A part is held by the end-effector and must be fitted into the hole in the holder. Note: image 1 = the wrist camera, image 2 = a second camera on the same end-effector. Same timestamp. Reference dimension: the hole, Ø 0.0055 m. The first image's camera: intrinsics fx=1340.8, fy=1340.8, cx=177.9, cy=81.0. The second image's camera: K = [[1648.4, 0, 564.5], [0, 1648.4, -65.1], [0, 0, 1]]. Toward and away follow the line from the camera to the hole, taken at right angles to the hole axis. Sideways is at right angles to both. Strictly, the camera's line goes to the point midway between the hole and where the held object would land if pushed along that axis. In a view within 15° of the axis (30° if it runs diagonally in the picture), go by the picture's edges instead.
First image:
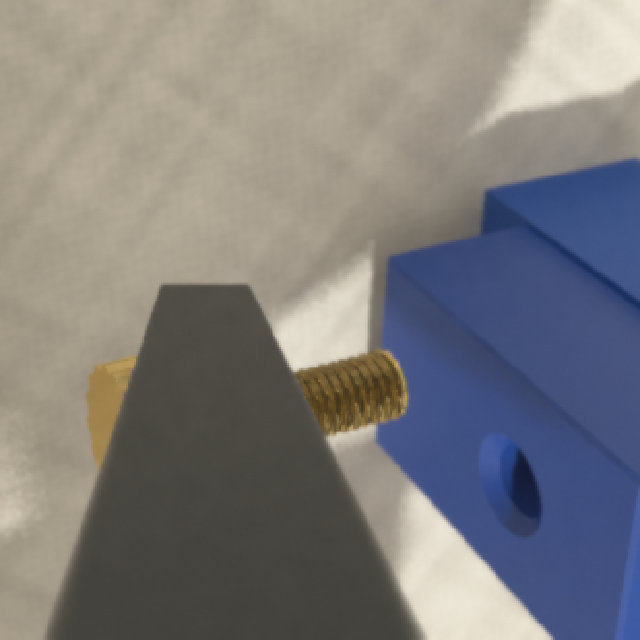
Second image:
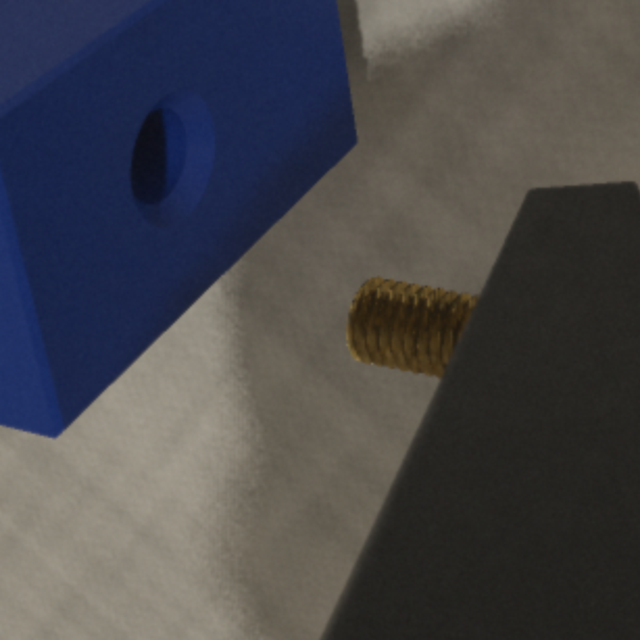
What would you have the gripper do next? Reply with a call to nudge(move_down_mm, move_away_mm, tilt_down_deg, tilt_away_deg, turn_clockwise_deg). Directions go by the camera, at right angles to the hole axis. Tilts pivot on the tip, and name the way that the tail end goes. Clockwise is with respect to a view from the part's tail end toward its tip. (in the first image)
nudge(9.1, 5.4, 0, 0, 0)
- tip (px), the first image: (390, 382)
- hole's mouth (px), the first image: (509, 485)
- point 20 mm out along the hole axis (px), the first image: (269, 559)
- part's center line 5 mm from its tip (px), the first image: (328, 399)
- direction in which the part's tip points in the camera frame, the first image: [0.92, -0.15, 0.36]
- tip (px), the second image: (366, 318)
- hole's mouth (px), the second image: (174, 158)
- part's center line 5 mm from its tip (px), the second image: (443, 333)
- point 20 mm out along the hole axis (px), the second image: (493, 209)
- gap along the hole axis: 10 mm
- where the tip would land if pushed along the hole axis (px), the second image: (225, 291)
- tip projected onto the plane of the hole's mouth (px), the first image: (504, 352)
